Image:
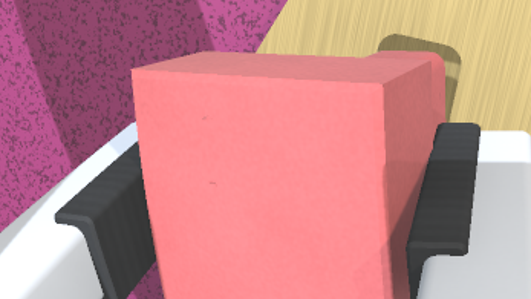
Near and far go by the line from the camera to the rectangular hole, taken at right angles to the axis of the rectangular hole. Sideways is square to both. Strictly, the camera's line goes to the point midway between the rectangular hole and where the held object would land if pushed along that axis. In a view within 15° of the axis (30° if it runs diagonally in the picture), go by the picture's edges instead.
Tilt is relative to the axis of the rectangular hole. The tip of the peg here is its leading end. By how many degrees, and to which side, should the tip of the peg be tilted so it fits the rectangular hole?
12.6° to the left

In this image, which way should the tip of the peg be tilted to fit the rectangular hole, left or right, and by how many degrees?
Left, 12.6 degrees

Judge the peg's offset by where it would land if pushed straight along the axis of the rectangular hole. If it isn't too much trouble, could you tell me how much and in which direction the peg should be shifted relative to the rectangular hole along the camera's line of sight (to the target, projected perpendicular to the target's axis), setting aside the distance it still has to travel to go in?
0.6 mm toward the camera

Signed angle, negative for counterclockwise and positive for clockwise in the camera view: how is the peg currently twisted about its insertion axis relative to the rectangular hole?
-13.6°

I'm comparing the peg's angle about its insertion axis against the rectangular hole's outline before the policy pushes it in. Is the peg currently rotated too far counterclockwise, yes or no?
Yes.

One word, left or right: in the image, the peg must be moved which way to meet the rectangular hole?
left

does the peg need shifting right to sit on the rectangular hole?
no

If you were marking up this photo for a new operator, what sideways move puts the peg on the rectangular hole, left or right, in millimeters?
Left, 1.2 mm
